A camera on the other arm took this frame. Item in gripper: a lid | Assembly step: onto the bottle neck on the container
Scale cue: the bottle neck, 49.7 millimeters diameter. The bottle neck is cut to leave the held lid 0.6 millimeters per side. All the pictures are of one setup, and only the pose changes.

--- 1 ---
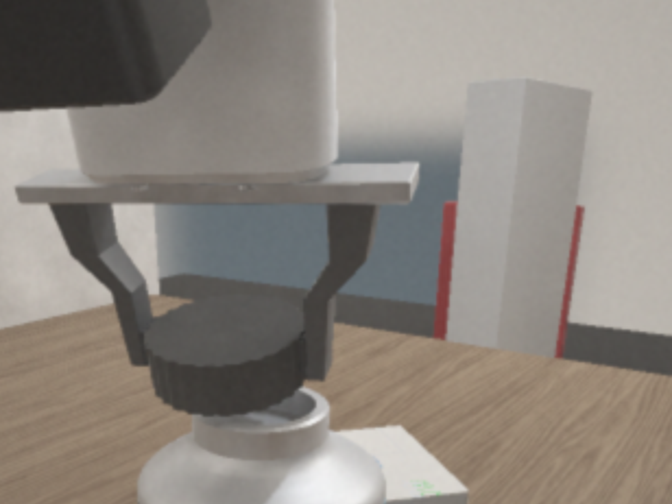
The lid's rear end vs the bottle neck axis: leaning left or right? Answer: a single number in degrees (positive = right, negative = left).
-4

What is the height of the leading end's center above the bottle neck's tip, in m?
0.0103

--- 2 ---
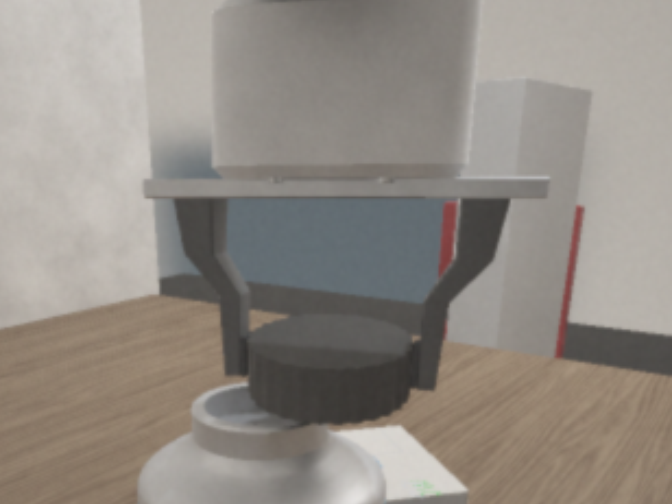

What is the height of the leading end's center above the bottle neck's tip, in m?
0.0064

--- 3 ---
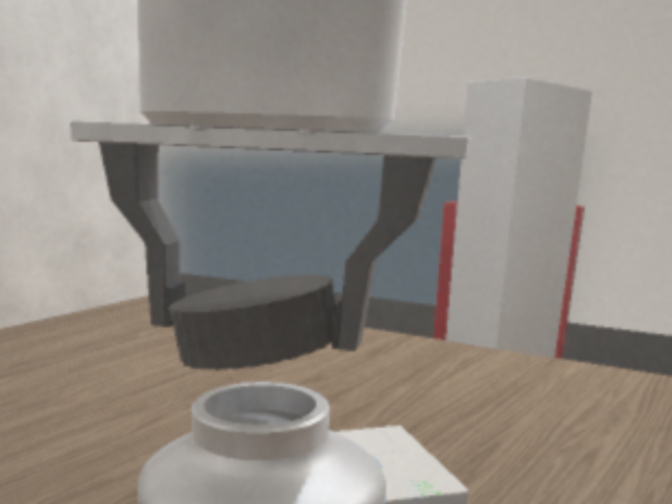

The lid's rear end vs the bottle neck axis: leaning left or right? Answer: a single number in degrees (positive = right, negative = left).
-9

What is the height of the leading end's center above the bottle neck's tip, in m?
0.0216

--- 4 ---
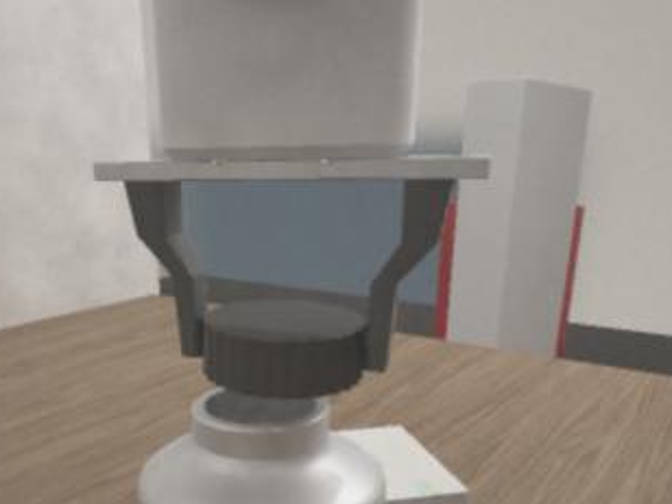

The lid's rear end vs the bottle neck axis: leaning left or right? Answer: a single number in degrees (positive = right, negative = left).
2

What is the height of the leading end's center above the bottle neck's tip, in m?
0.0125

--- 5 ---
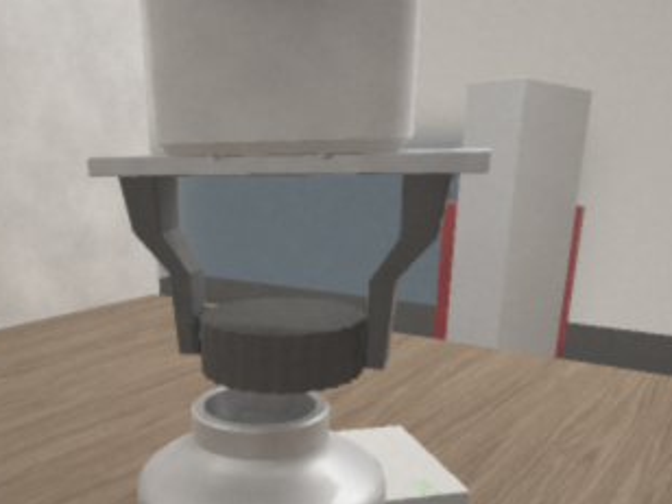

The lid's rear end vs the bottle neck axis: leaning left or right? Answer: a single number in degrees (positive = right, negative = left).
0

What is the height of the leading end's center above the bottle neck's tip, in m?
0.0143

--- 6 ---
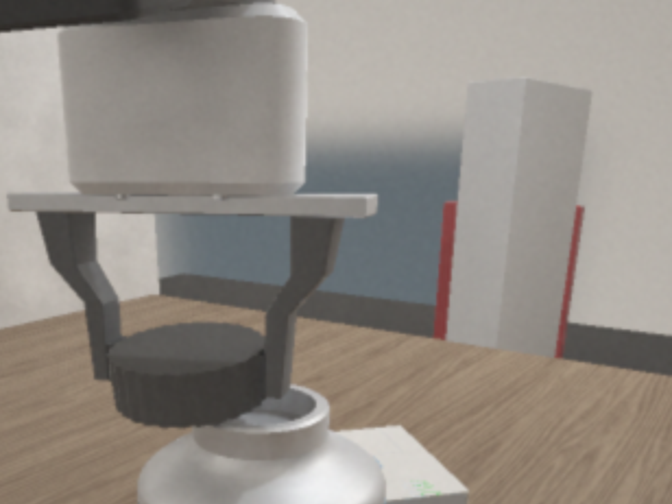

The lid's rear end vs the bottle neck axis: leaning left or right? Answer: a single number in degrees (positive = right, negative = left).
-3

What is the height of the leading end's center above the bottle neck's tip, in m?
0.0023

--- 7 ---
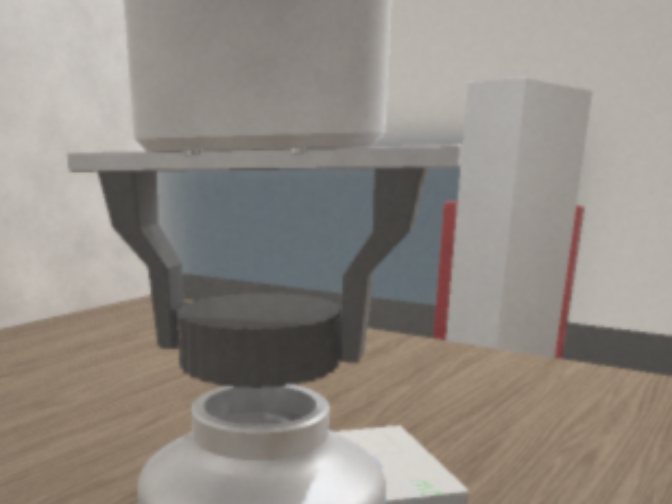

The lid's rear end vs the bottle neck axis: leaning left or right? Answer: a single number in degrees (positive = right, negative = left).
0

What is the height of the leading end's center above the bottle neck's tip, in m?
0.0156
